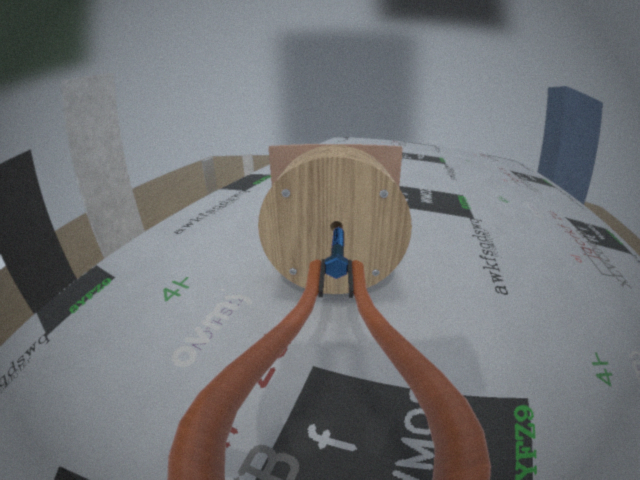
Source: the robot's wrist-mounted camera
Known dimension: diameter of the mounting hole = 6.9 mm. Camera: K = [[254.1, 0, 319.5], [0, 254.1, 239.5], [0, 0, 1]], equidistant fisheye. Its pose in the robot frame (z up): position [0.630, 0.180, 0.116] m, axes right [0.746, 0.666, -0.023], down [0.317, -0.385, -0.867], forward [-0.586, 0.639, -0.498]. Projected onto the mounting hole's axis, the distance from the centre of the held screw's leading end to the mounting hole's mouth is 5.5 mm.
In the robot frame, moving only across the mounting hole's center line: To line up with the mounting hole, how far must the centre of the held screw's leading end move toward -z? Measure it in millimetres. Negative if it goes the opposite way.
-0.4
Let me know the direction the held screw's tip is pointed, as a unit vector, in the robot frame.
[-0.59, 0.81, -0.01]
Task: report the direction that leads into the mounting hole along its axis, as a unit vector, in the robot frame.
[-0.62, 0.79, 0.00]
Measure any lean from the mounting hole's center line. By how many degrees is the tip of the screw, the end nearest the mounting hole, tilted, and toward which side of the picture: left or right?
2° to the right
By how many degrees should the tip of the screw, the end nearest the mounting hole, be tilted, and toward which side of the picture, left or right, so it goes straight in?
2° to the left
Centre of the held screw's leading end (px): (338, 232)
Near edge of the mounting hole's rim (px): (336, 220)
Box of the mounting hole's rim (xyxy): [330, 220, 343, 232]
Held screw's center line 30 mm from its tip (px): (336, 266)
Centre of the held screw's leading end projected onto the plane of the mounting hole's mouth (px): (338, 227)
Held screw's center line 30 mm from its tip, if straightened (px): (338, 267)
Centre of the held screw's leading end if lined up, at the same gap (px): (336, 231)
